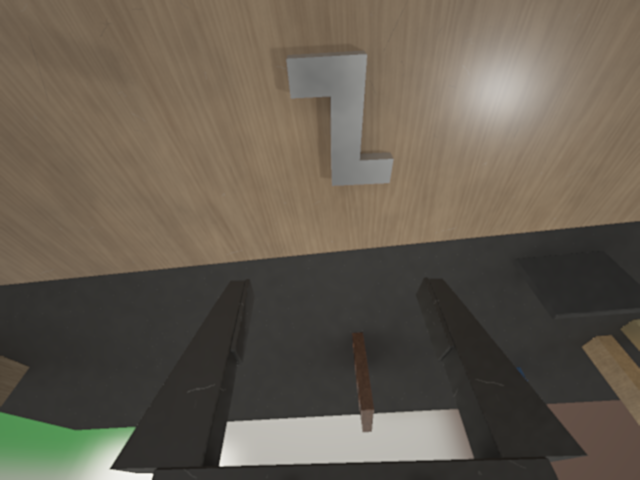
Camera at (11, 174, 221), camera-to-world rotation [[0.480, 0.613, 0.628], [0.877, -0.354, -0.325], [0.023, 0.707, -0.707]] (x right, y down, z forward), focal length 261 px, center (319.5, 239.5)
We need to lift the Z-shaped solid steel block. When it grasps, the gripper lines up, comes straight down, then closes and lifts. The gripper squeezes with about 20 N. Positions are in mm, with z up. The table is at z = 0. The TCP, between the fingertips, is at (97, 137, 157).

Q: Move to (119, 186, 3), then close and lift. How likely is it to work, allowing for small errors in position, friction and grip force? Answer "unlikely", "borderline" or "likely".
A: unlikely
